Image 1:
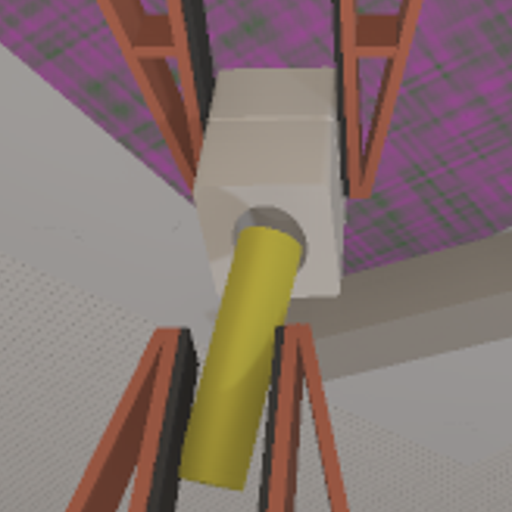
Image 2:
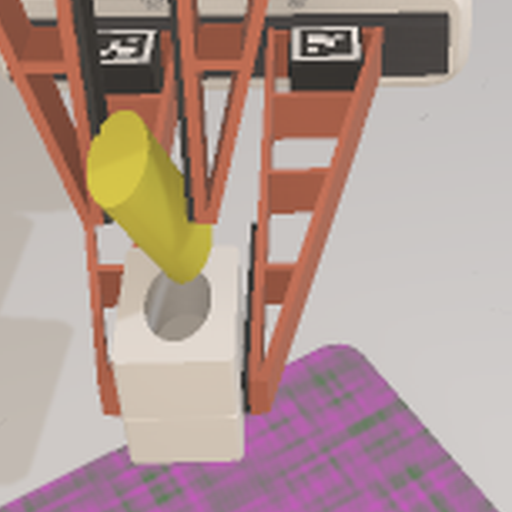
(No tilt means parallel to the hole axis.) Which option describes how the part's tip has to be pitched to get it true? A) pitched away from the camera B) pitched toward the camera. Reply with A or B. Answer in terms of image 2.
B
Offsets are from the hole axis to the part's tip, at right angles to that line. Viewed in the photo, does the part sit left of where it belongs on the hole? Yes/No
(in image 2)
No
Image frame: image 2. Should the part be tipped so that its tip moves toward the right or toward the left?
Its tip should move toward the left.
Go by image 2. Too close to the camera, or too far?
Too far.
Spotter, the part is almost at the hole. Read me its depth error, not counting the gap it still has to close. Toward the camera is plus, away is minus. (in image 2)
-6.7 mm
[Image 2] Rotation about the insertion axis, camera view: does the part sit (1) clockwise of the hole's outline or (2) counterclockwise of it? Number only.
1
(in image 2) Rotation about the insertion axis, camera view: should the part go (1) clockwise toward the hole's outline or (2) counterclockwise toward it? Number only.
2
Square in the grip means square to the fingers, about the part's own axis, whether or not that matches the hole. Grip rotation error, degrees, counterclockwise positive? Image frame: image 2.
-6°
